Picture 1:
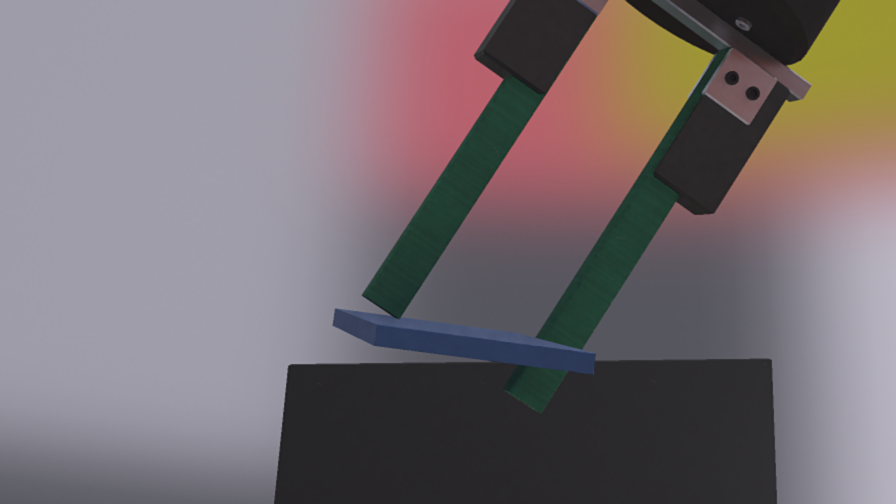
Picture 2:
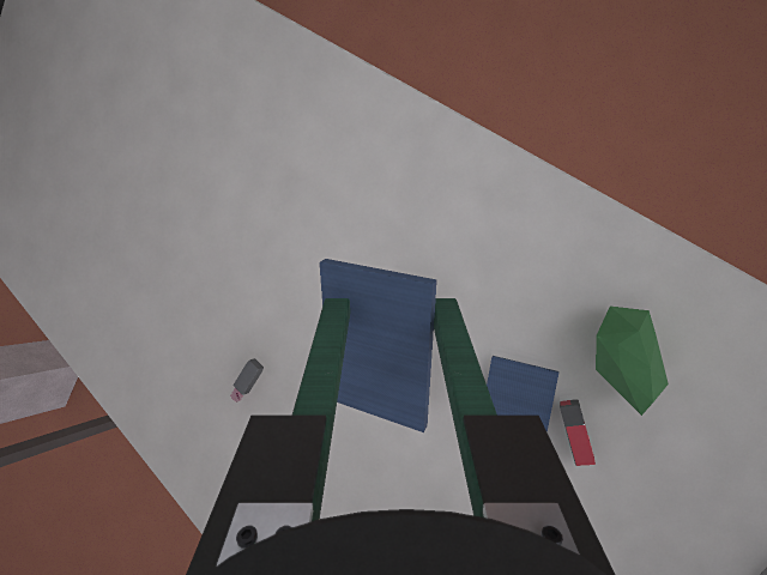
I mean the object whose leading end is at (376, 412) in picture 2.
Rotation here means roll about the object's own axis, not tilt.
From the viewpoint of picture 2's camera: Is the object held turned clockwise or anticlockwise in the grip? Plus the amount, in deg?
clockwise, 26 degrees
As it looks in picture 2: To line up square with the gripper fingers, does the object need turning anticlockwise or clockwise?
anticlockwise
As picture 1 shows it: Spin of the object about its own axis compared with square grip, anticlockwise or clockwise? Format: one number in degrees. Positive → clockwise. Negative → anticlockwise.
-26
